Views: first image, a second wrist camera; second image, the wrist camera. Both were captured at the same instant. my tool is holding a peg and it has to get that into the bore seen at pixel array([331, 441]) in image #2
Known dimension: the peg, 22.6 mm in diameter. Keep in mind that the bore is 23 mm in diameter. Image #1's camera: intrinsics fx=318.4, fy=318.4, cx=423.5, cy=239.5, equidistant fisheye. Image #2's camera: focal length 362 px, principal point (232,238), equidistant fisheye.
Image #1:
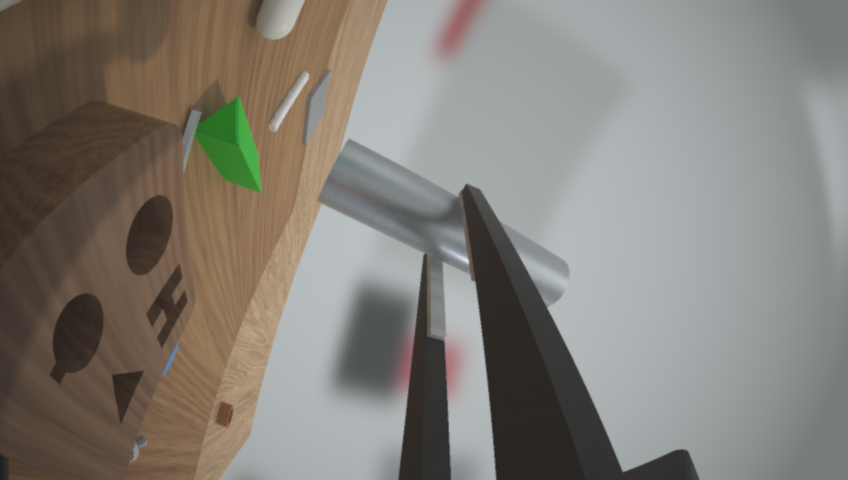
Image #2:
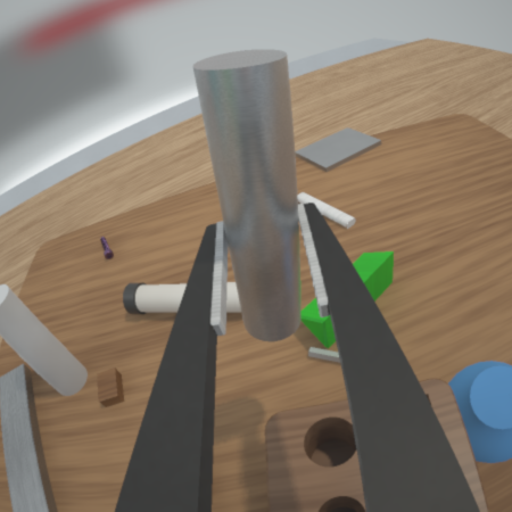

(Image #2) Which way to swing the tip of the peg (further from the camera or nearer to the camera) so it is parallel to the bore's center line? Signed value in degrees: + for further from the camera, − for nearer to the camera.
-1
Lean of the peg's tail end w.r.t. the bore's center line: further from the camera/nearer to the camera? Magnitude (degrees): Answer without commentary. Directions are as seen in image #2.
Nearer, 1°
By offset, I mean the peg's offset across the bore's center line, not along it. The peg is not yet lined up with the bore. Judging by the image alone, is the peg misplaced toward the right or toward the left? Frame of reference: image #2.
Toward the left
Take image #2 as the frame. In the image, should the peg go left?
No
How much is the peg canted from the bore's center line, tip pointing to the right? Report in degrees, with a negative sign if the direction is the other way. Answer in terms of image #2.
-7
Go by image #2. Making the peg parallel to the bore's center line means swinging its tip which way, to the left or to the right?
Right
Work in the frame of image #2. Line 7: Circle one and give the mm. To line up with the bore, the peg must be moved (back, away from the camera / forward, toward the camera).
Forward, toward the camera, 40.5 mm
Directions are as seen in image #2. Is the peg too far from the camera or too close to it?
Too far from the camera, by 40.5 mm.
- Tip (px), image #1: (332,169)
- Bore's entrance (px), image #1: (151,235)
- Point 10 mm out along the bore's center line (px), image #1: (178,248)
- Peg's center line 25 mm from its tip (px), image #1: (400,204)
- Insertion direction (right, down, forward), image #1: [-0.91, -0.33, -0.25]
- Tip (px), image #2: (272,317)
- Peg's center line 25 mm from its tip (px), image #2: (267,272)
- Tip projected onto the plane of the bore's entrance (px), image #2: (288,370)
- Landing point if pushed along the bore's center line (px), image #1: (220,131)
